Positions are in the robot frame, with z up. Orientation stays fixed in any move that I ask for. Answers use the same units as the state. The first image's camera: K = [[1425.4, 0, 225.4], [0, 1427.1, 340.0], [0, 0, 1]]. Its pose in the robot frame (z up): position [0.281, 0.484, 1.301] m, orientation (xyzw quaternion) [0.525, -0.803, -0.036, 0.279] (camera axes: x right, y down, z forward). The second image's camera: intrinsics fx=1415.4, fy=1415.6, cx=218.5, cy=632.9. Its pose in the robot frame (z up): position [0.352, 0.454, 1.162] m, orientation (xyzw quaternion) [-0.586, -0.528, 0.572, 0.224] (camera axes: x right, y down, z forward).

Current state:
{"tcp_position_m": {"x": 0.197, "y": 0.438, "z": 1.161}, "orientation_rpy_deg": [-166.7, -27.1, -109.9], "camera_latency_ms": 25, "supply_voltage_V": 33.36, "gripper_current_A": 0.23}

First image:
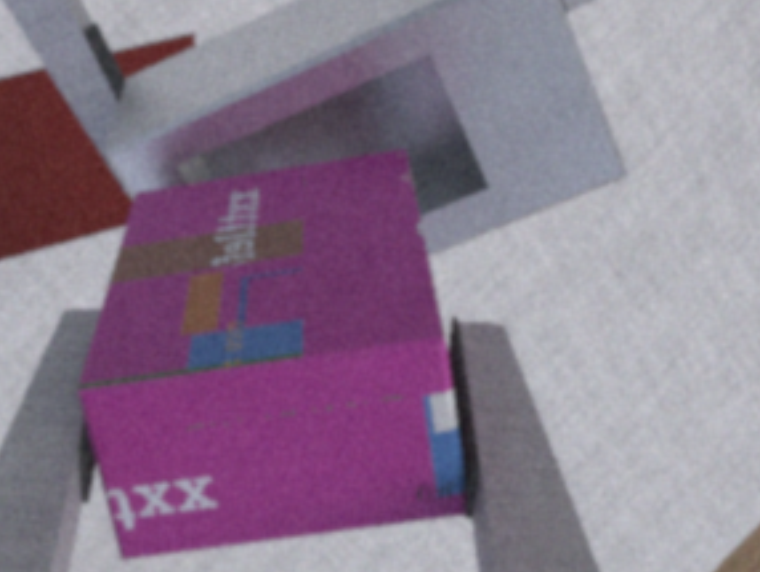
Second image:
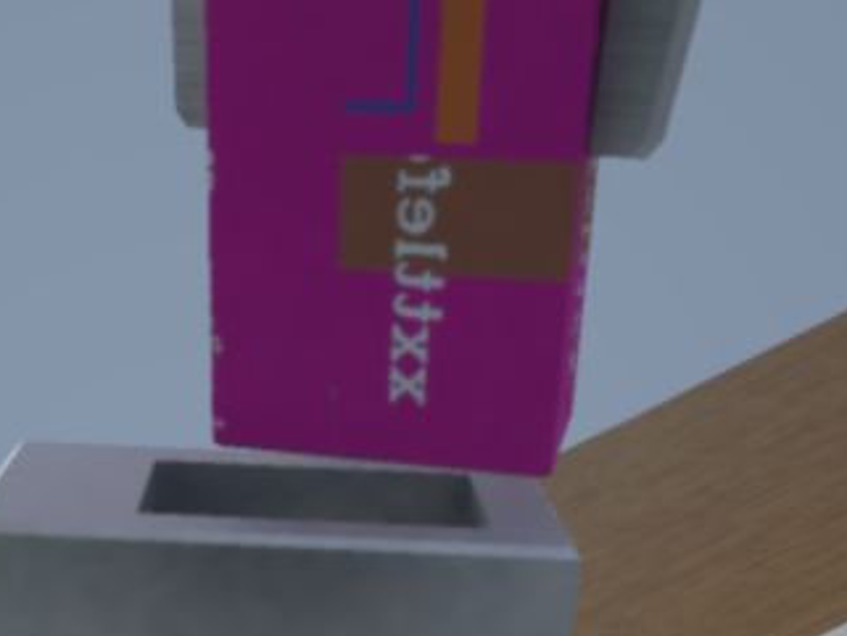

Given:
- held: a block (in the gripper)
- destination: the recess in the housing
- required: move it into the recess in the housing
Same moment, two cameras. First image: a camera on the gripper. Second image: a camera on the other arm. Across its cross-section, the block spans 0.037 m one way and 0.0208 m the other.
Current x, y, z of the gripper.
{"x": 0.197, "y": 0.438, "z": 1.161}
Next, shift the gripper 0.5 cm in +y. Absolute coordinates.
{"x": 0.197, "y": 0.443, "z": 1.161}
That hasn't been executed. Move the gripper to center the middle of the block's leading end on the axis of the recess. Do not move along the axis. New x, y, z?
{"x": 0.201, "y": 0.430, "z": 1.165}
